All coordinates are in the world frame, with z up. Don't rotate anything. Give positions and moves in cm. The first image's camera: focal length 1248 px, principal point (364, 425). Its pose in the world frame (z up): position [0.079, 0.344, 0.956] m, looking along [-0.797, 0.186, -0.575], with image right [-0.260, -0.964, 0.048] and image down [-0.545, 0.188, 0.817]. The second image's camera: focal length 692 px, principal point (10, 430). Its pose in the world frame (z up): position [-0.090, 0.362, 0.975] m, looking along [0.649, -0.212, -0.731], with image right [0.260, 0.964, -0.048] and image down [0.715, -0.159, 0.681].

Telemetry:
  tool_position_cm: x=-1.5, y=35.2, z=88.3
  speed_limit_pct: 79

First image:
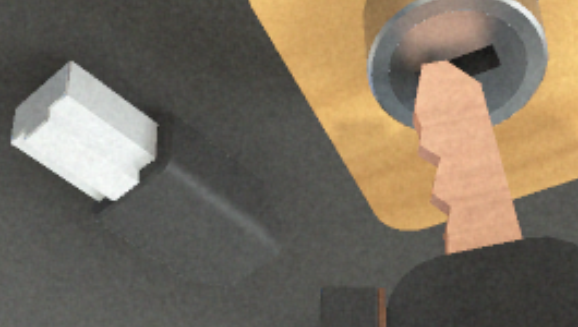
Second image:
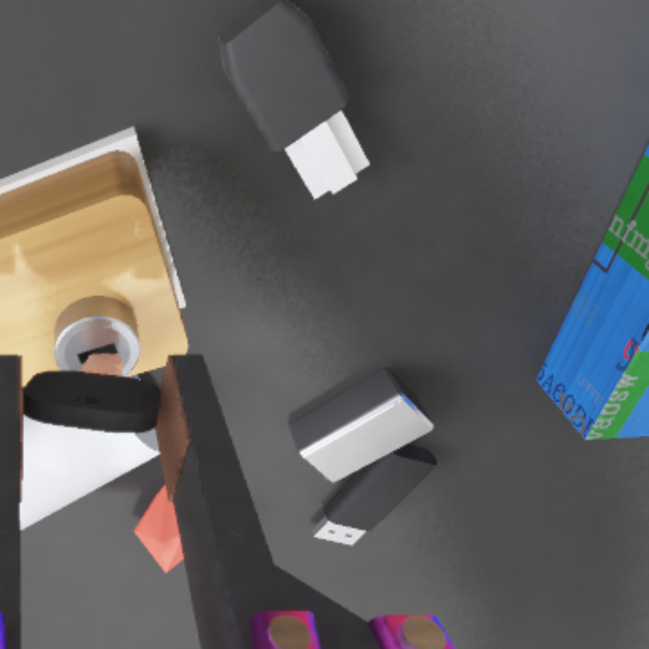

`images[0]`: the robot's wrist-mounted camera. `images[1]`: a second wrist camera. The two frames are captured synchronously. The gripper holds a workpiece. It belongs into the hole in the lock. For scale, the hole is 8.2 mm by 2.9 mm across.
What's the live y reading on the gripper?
35.2
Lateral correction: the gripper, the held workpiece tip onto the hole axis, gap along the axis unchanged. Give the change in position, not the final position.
x=-0.1, y=-0.2, z=0.0
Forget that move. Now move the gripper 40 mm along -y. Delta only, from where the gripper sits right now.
x=0.0, y=-4.0, z=0.0
